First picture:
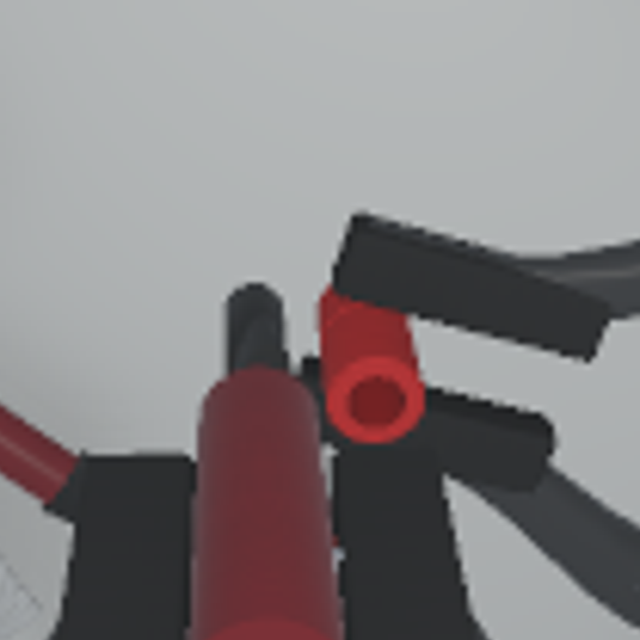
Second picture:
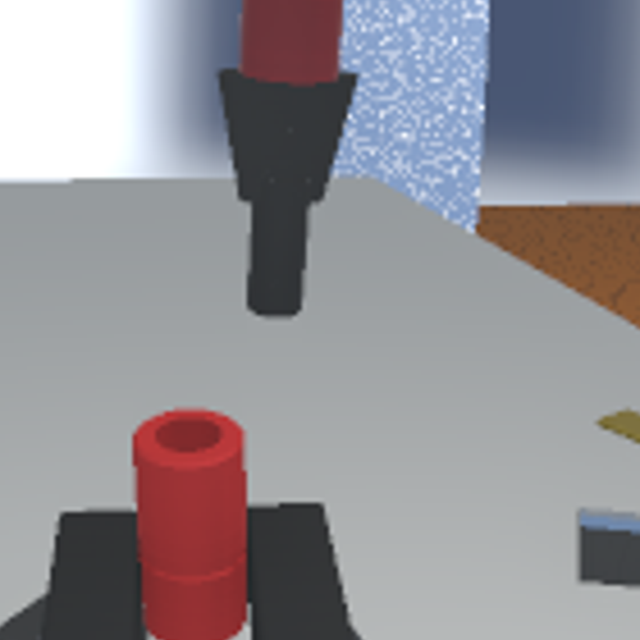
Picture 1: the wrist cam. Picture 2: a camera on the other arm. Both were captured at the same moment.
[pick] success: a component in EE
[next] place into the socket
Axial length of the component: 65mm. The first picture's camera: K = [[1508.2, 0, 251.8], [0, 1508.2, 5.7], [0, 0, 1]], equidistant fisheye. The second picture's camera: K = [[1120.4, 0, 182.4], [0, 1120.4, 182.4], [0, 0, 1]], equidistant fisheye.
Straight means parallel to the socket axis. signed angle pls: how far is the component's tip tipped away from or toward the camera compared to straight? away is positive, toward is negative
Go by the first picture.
+4°

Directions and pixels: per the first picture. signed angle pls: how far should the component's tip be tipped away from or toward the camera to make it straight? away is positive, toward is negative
-4°

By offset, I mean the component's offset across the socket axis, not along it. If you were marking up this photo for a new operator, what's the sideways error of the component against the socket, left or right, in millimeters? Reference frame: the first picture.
Left, 12.0 mm

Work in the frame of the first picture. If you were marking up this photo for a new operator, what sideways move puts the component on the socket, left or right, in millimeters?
Right, 12.0 mm

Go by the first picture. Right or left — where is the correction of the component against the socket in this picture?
Right

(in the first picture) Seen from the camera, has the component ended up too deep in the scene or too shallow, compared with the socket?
Too shallow
